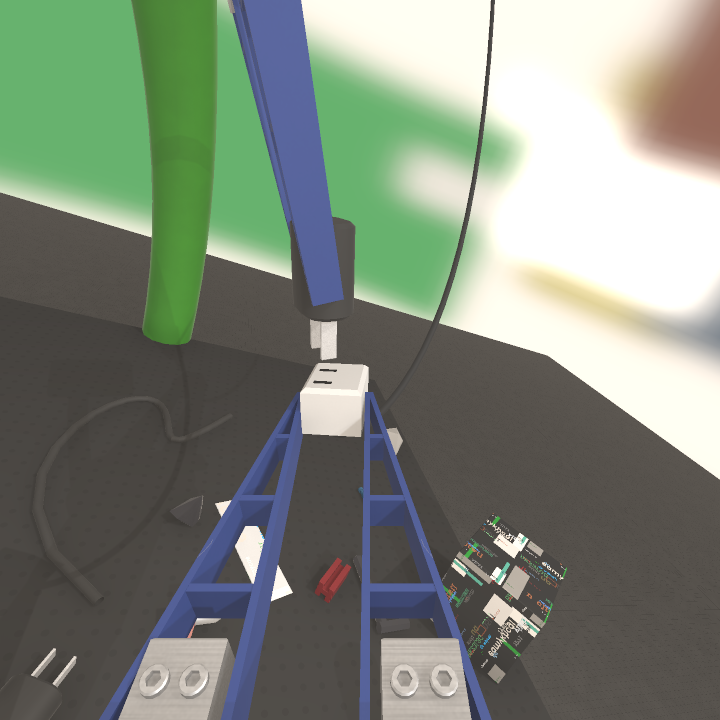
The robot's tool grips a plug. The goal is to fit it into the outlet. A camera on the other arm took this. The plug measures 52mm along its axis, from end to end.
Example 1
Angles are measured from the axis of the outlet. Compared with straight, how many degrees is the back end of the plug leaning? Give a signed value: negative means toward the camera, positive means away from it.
-4°
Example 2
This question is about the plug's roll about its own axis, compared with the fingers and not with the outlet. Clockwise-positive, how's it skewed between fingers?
-10°
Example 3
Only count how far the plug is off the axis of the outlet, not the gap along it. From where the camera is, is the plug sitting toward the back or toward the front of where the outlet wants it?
back
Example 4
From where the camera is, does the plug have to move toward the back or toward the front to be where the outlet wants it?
front
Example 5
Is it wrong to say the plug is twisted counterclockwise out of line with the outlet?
No
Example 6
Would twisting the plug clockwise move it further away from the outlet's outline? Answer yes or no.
No
